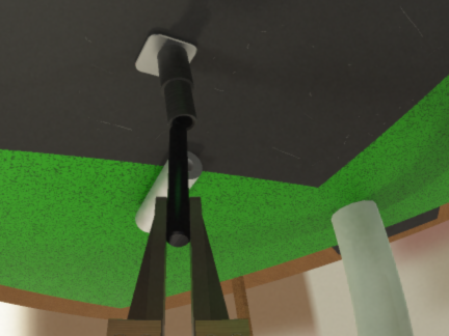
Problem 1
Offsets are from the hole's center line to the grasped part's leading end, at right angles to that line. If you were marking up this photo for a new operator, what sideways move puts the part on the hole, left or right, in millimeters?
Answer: Right, 3.1 mm
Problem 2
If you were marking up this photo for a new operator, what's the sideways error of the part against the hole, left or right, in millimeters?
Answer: Left, 3.1 mm
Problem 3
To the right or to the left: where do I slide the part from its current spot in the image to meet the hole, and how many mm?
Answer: To the right, 3.1 mm
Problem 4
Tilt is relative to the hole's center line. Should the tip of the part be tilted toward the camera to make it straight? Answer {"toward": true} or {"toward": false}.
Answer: {"toward": true}
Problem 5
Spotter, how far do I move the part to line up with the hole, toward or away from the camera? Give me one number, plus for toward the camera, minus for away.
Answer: +3.2 mm
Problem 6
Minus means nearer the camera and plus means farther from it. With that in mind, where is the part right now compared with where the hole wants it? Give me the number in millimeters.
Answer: +3.2 mm
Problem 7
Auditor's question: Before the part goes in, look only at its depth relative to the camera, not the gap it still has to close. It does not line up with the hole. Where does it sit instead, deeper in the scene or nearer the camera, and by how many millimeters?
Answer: Deeper in the scene, 3.2 mm
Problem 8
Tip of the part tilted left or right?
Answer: Right
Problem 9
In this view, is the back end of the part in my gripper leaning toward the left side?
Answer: Yes
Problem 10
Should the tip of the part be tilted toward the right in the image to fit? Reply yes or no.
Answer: no
